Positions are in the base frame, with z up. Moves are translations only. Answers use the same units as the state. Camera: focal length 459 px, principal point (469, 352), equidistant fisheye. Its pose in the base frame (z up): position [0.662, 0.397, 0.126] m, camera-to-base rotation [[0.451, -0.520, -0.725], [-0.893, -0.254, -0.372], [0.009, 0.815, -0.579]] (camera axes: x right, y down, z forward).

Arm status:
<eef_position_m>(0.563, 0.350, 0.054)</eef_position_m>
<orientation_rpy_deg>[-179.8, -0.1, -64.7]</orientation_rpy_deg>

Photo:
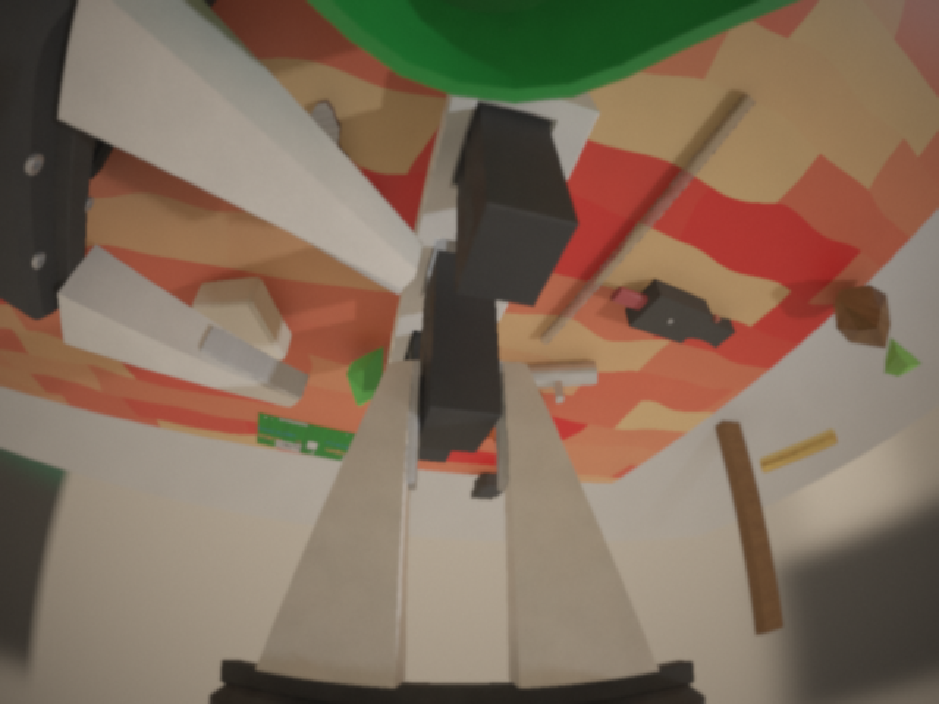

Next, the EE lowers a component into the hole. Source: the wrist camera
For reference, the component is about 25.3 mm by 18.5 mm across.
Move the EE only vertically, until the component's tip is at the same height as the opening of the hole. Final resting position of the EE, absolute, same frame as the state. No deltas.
(0.563, 0.350, 0.051)
